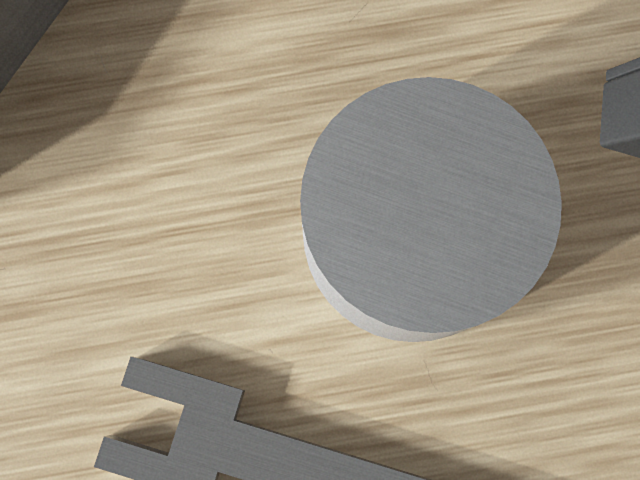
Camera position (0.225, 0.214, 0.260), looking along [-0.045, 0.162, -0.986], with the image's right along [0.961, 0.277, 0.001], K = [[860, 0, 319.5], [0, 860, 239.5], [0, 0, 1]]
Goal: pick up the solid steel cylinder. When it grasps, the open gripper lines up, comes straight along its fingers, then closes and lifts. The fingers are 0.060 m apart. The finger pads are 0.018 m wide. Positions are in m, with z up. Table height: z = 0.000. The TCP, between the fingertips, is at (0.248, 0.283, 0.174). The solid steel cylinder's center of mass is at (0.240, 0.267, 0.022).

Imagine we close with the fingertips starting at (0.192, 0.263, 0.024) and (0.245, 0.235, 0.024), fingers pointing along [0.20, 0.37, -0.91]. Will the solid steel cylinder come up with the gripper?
No.
